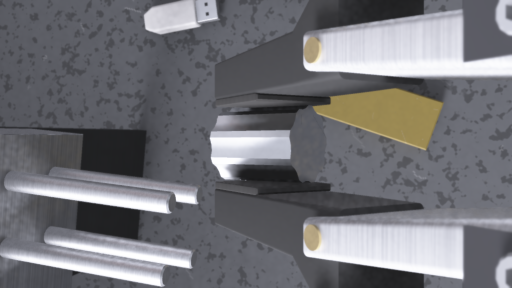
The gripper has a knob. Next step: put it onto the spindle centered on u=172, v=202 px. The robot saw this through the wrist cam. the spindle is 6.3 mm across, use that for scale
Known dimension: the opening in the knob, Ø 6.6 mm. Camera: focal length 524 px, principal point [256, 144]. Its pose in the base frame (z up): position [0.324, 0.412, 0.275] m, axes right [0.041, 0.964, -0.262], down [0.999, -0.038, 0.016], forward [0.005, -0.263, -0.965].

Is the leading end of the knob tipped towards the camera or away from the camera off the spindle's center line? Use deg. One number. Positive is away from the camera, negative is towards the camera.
19
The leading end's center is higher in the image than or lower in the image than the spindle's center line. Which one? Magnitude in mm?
Higher, 18 mm
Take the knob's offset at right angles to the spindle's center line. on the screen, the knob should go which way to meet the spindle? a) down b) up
a
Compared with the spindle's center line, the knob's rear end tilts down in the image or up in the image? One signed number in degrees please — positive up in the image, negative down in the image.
3
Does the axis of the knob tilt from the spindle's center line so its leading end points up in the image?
No
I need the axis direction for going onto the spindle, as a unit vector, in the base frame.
[-0.14, -0.99, 0.00]
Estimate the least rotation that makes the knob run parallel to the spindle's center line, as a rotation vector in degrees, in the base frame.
[-18, 3, -6]
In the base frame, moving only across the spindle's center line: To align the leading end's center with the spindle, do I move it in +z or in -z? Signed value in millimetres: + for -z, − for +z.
7
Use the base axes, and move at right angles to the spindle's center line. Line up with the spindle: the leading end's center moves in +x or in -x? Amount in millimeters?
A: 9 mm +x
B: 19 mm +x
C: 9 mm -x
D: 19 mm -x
B
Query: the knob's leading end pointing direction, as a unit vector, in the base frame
[-0.03, -0.95, -0.32]
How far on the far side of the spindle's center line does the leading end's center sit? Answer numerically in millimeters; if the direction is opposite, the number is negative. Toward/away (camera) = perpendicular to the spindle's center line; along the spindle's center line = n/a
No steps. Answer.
-9
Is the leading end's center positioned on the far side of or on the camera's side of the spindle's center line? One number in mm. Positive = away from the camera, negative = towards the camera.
-9
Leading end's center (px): [231, 144]
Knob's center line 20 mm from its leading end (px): [297, 144]
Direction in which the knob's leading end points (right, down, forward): [-0.83, 0.00, 0.56]
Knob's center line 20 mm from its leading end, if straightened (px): [305, 152]
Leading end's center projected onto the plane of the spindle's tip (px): [168, 137]
